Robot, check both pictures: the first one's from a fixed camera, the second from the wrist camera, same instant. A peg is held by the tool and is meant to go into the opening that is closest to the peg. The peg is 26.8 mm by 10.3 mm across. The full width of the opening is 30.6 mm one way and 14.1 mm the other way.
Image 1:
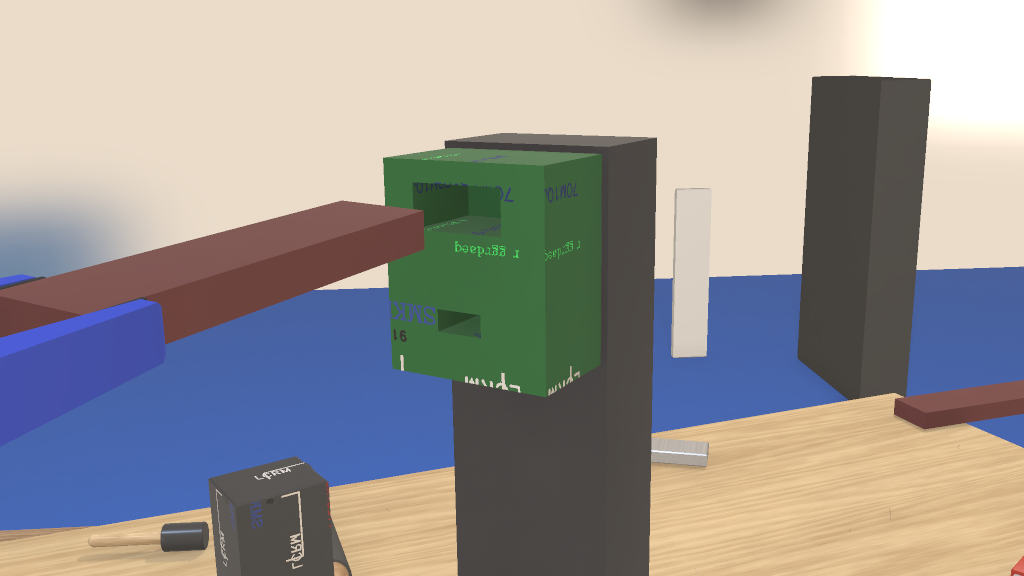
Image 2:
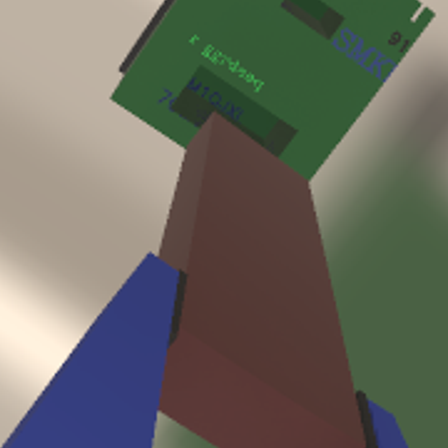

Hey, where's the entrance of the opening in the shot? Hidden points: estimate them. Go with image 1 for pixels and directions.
(455, 209)
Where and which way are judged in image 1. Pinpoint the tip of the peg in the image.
(382, 224)
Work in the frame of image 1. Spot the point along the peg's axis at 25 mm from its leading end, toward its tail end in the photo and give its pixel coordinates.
(321, 243)
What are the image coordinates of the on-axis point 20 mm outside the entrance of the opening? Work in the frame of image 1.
(414, 219)
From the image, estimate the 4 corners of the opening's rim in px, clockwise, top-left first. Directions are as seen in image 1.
(412, 182), (500, 187), (501, 237), (414, 229)
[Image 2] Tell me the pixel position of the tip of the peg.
(248, 163)
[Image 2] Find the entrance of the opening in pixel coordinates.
(234, 119)
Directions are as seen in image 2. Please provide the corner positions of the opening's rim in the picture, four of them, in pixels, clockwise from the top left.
(200, 64), (298, 131), (266, 173), (169, 108)
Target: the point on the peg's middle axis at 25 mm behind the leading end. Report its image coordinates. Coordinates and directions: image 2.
(247, 199)
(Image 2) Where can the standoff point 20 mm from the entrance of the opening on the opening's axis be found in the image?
(233, 143)
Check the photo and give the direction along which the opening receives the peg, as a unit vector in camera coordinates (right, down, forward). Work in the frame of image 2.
[0.00, -0.26, 0.96]
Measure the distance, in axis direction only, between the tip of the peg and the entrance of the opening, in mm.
28.8
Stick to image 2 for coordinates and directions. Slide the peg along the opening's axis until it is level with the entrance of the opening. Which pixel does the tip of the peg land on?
(247, 127)
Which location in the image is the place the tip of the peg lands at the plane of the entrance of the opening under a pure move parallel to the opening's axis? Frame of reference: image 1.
(444, 209)
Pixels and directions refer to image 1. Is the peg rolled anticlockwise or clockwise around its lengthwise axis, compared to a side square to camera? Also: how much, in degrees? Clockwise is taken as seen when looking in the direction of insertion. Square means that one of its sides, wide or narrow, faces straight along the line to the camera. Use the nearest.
20 deg clockwise
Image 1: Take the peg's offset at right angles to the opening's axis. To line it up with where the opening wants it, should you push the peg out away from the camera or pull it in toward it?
Pull in
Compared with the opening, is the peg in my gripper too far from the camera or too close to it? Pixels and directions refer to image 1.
It's too far from the camera.
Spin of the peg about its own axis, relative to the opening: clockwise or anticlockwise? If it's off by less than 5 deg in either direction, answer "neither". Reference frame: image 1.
neither
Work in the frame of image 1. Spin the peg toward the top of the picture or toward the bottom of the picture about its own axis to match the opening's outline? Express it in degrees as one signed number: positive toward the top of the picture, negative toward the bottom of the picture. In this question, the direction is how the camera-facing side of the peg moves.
2
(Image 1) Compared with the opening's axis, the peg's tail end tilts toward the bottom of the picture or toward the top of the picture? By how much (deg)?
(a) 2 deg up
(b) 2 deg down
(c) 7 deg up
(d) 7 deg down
b
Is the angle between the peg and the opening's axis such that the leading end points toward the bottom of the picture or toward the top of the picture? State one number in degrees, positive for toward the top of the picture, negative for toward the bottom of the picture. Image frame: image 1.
2
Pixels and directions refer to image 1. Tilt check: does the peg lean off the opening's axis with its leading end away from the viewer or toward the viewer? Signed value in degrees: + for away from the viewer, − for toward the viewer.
1
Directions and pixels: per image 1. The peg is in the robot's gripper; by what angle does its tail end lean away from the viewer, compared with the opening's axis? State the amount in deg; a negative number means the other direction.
-1
